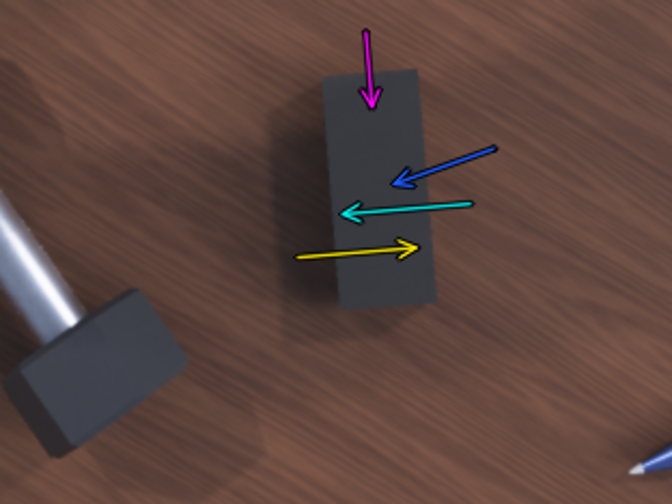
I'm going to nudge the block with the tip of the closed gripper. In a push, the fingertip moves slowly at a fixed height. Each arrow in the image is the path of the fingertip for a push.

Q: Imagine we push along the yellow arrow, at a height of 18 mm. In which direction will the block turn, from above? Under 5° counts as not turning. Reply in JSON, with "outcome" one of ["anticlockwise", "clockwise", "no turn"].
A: {"outcome": "anticlockwise"}

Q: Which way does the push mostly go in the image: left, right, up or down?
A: right
